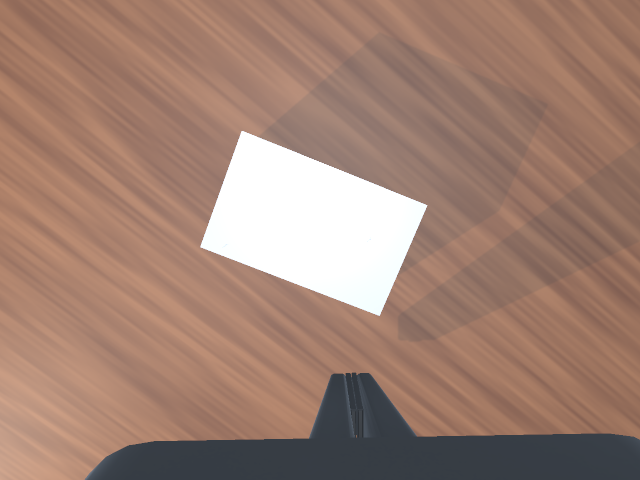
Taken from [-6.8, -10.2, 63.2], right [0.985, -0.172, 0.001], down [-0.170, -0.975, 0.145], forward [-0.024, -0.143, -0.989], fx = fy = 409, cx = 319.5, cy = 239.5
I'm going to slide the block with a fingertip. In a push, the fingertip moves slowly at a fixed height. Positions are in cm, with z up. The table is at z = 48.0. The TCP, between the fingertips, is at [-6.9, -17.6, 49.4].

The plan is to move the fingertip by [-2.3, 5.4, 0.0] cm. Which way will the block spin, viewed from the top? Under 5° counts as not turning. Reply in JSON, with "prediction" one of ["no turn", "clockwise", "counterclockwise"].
{"prediction": "clockwise"}

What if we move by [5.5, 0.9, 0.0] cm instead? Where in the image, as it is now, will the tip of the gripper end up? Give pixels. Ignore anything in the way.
[501, 336]

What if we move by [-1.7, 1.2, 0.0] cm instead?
[299, 361]

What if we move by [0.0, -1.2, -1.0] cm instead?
[353, 400]

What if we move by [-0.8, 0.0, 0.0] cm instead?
[328, 389]

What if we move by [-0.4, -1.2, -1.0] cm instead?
[344, 403]
